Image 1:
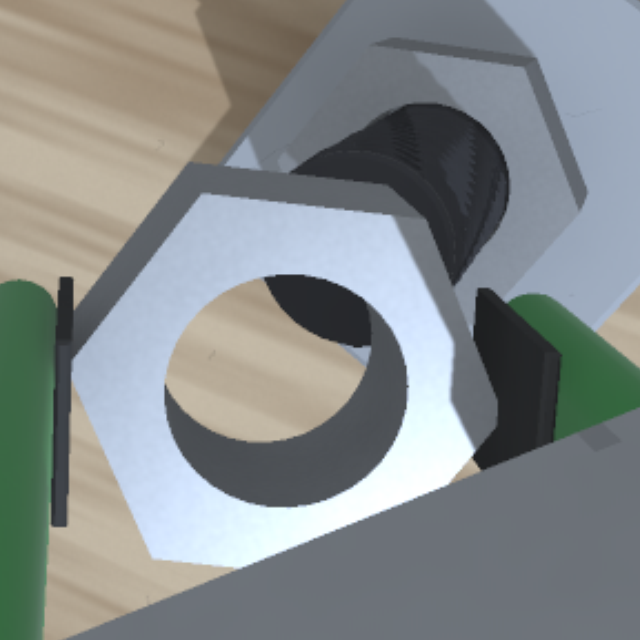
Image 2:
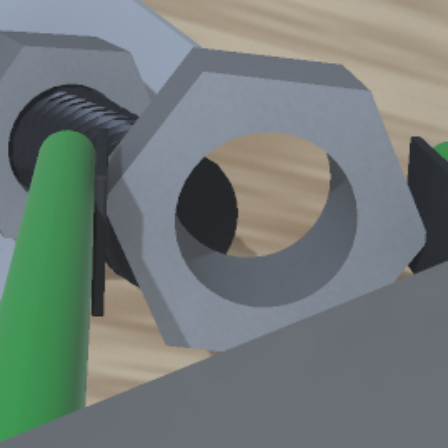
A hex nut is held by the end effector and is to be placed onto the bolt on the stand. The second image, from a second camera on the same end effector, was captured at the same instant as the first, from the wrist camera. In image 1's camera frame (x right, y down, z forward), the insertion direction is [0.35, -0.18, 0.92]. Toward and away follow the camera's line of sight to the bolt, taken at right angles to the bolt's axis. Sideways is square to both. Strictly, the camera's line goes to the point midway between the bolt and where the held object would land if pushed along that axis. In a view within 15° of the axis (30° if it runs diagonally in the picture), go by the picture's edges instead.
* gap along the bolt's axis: 7.9 mm
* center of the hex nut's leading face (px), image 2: [249, 180]
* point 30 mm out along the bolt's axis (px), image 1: [278, 319]
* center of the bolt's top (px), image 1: [353, 250]
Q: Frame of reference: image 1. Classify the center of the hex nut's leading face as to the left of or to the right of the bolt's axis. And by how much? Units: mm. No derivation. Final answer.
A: left, 6.7 mm
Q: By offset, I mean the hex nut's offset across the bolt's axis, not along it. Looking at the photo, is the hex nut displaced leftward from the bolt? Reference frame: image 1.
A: Yes
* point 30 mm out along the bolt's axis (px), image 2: [285, 307]
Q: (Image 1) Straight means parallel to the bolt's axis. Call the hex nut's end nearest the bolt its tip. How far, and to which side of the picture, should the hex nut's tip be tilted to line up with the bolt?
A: 20.9° to the right
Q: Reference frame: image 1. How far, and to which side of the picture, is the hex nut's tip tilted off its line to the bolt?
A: 20.9° to the left
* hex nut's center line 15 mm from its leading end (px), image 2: [263, 215]
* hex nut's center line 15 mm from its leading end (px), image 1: [283, 385]
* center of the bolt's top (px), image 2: [174, 224]
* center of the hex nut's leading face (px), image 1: [263, 339]
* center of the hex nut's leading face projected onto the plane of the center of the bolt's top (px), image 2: [221, 164]
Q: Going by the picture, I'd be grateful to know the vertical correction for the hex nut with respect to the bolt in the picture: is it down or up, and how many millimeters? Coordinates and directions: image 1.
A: Up, 7.5 mm
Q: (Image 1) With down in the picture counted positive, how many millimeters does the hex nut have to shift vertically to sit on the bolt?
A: -7.5 mm
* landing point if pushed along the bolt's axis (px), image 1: [283, 320]
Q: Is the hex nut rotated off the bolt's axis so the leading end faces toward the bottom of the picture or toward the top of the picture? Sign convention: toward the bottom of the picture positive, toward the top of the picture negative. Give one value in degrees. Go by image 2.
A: -11.3
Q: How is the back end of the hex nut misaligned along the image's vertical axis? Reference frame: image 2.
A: Tilted down
